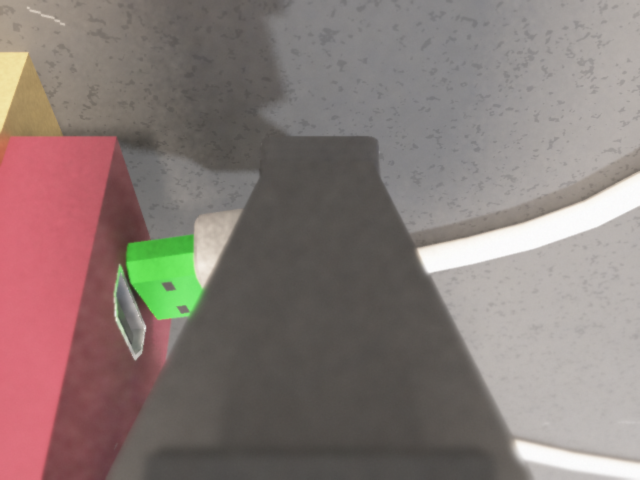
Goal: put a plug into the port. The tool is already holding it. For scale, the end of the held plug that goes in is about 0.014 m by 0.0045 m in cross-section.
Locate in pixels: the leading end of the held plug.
x=144, y=287
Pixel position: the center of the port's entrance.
x=129, y=319
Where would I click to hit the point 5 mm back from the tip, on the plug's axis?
x=182, y=282
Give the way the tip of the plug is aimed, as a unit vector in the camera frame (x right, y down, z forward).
[-0.99, 0.14, 0.07]
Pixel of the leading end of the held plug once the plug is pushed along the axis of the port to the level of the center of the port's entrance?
x=135, y=287
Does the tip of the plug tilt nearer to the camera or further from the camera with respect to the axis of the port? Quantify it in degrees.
Further, 4.8°
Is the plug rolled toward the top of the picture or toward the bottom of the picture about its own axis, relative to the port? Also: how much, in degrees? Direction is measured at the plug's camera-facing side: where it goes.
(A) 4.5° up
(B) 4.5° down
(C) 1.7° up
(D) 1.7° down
D
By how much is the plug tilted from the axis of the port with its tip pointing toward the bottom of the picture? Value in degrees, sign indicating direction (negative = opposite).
7.6
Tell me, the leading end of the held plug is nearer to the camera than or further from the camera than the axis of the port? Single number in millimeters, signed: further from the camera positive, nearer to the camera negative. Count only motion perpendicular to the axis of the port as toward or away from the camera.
2.4
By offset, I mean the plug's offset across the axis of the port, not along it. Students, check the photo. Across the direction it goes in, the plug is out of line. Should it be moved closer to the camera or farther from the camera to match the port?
Closer
